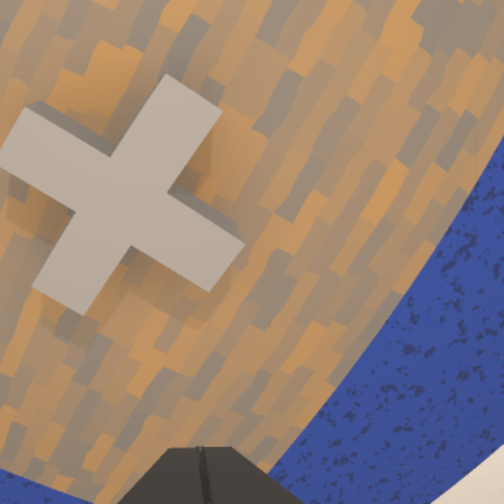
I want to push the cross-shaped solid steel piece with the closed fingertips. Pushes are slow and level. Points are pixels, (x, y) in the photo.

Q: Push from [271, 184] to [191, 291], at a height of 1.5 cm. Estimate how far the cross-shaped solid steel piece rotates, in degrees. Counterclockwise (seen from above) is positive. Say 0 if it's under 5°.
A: -39
